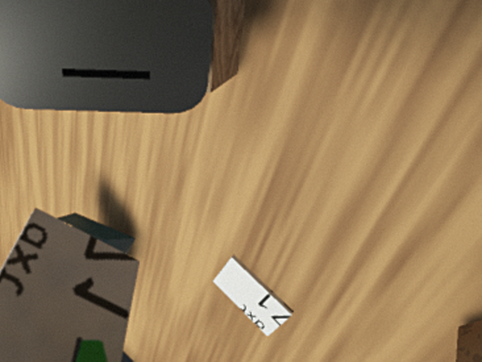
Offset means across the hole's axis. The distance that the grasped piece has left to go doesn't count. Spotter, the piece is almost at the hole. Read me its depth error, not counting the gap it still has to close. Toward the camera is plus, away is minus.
-15.3 mm

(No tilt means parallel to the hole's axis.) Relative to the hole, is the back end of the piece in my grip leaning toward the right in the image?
No

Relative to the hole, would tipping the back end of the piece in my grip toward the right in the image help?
Yes

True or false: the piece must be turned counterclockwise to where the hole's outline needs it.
True

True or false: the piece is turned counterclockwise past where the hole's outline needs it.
False

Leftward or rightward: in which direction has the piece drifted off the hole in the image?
Rightward

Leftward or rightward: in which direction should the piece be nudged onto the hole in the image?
Leftward
